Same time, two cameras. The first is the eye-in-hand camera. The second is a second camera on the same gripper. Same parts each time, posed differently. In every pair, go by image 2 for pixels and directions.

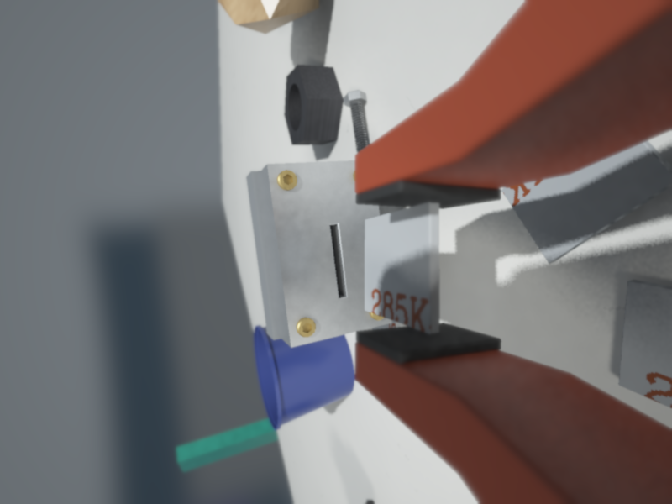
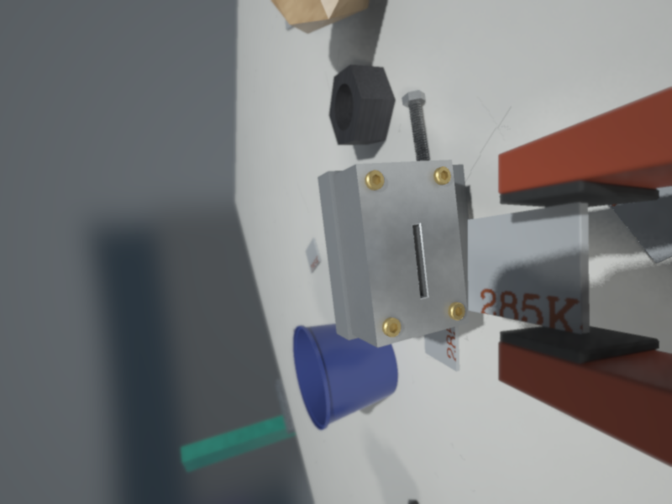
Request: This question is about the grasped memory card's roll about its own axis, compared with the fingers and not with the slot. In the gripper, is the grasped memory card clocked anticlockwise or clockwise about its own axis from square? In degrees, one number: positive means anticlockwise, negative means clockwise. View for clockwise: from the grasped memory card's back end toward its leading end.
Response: -1

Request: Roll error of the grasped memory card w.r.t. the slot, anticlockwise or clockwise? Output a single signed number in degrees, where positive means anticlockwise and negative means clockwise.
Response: -8

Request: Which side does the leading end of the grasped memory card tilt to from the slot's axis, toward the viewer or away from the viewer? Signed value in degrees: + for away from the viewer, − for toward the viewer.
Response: 5
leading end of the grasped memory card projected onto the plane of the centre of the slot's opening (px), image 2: [415, 262]

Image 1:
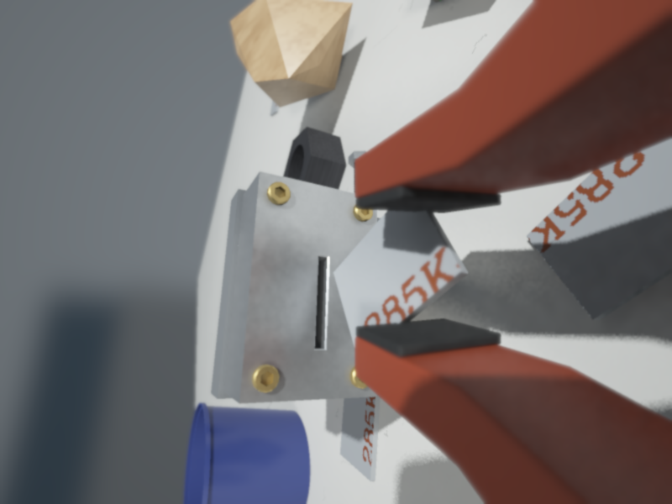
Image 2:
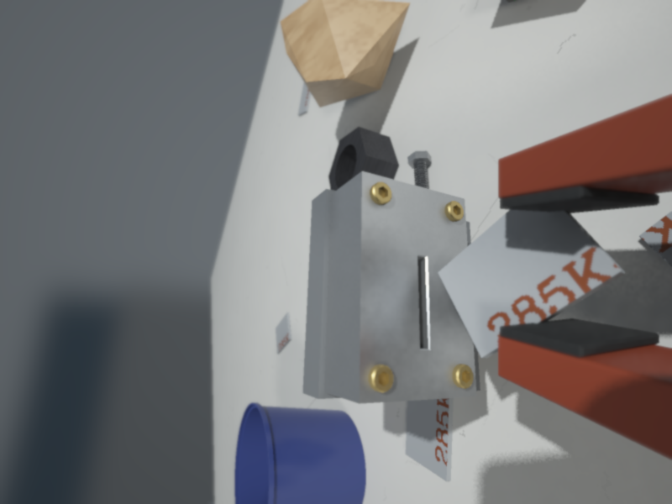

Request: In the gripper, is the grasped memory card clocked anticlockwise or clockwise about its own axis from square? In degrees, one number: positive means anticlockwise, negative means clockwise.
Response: -15

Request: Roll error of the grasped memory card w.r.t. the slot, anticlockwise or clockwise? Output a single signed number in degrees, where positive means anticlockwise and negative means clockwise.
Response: -1

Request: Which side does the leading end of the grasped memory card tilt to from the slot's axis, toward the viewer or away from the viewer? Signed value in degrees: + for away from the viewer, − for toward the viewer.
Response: -13
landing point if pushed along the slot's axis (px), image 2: [429, 314]
